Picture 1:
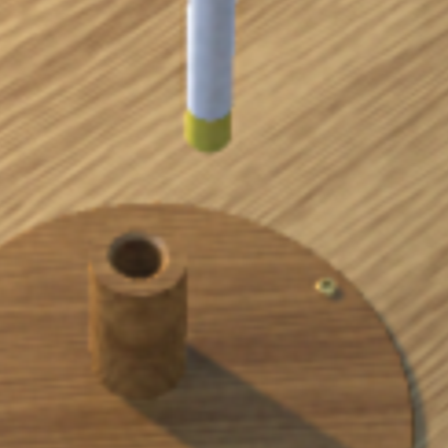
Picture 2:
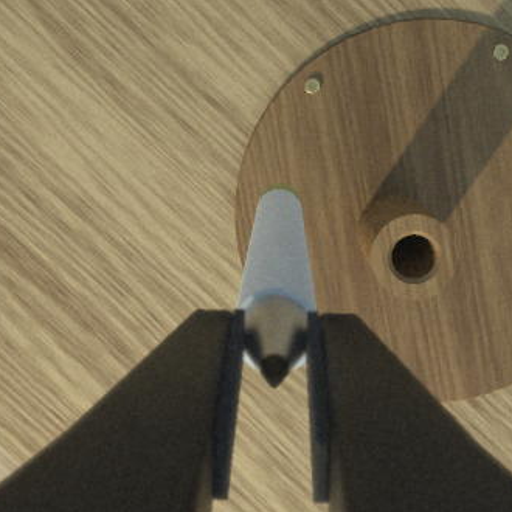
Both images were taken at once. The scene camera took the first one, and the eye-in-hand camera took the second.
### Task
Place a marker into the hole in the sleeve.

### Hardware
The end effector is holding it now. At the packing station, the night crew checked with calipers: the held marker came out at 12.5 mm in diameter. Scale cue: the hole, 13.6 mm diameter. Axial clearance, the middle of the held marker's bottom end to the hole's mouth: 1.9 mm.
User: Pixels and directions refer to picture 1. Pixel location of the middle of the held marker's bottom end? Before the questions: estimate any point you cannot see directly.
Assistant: (208, 138)

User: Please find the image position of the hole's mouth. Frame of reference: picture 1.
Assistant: (138, 255)

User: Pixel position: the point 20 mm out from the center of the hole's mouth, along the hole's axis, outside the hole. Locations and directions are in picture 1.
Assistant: (138, 206)

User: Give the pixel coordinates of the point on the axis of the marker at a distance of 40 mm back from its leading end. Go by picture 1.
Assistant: (211, 38)

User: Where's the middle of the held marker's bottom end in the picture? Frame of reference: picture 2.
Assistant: (279, 203)

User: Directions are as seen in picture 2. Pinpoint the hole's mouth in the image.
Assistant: (414, 257)

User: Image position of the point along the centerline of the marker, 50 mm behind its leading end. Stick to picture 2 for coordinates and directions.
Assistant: (278, 233)

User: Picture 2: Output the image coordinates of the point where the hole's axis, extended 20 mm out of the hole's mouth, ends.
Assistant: (426, 272)

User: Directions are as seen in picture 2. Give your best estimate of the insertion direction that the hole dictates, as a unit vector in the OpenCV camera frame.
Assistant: [0.00, -0.08, 1.00]

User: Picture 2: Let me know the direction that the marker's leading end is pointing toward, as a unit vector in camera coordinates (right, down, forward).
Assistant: [0.00, -0.08, 1.00]

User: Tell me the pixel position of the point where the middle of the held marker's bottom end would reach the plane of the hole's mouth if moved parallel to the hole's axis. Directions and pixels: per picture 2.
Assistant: (279, 202)

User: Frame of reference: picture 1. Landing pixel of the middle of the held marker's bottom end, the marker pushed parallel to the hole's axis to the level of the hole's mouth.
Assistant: (208, 142)

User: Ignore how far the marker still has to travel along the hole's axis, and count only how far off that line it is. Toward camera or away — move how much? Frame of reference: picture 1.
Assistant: 40 mm toward the camera.

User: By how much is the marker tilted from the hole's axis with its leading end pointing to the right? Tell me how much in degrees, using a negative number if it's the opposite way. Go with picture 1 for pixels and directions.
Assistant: 0

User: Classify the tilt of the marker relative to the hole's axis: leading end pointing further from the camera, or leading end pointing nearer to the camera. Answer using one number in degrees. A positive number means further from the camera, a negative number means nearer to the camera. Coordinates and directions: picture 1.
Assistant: 0

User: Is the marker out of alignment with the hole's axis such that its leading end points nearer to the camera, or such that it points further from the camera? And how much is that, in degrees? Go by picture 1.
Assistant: 0°
